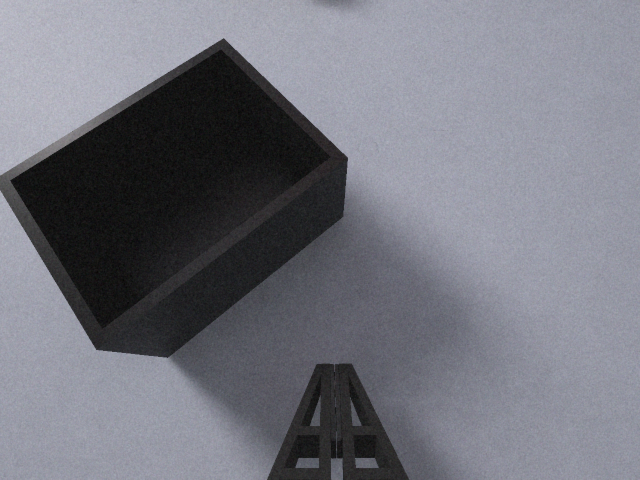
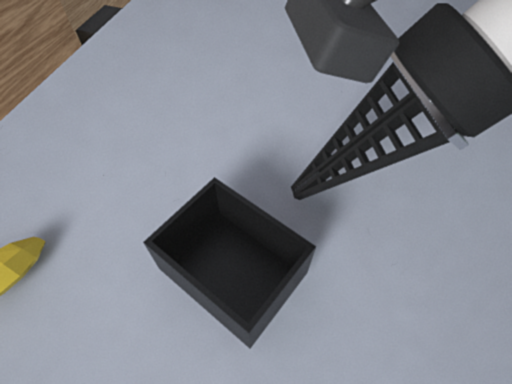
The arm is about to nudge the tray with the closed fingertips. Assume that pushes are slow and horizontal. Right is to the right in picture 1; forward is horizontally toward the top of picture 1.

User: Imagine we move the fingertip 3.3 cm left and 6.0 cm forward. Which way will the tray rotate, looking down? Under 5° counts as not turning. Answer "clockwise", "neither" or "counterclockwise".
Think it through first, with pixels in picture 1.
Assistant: The push goes from (334, 372) to (251, 216).
In picture 1, it goes mostly up.
The center of mass is at (199, 206). Projected to the push's height, it's at (203, 211).
The push's line passes right of the center of mass.
Pushing up, right of the center of mass, turns it counterclockwise.
Answer: counterclockwise

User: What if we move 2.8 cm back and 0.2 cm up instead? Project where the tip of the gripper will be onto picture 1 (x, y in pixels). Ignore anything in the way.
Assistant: (335, 465)

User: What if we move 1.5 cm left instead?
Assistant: (291, 372)
